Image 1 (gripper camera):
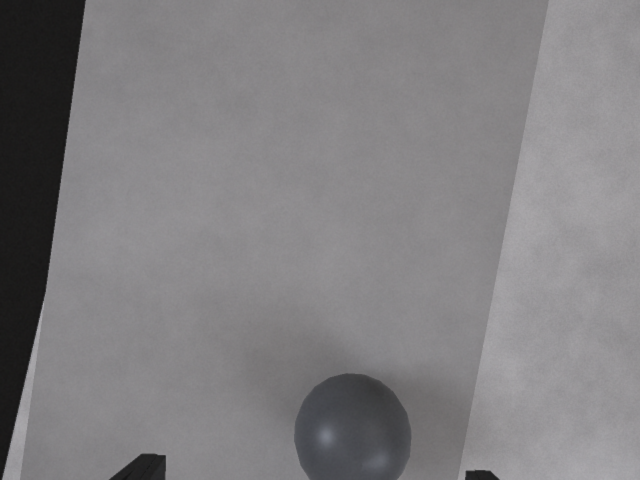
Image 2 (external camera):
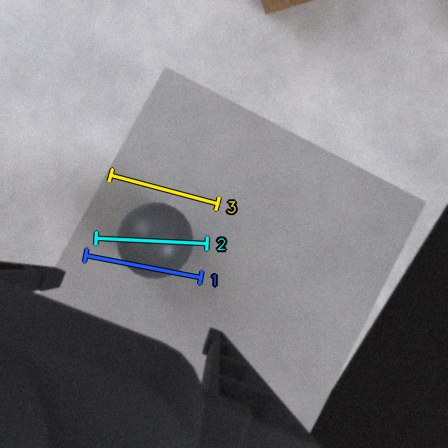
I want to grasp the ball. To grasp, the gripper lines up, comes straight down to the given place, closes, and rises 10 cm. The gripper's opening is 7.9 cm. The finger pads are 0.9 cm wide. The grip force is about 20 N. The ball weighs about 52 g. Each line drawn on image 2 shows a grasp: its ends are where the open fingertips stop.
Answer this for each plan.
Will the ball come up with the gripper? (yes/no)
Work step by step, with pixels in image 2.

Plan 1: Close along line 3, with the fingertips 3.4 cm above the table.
Open fingertips: (110, 175) and (217, 203)
Way in: clear.
Between the pads: nothing. They close 0.6 cm to the side of it.
Answer: no
